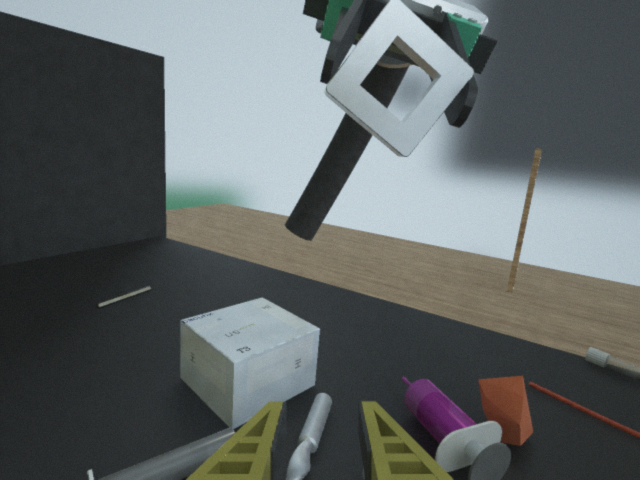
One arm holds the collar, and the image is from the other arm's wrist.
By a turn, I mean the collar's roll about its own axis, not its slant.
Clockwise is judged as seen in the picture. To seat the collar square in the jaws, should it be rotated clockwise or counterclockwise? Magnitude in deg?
Counterclockwise, 20°
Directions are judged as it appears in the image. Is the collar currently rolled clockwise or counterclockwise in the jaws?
Clockwise
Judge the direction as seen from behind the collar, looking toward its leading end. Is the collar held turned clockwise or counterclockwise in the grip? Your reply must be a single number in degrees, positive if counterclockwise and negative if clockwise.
20
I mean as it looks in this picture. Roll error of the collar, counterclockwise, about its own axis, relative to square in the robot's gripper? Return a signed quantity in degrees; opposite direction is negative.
-20
